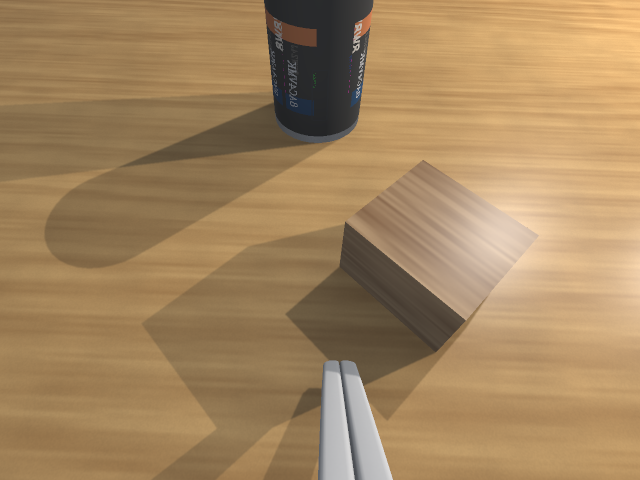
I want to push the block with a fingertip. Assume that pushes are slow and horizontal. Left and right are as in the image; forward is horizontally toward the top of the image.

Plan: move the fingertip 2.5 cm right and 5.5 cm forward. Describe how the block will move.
It slides, and turns clockwise by about 30° (seen from above).

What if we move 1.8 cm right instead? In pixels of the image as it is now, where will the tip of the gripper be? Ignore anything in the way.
[387, 365]

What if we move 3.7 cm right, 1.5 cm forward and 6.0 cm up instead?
[490, 249]

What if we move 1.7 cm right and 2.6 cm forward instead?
[377, 301]

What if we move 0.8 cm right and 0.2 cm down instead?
[359, 366]
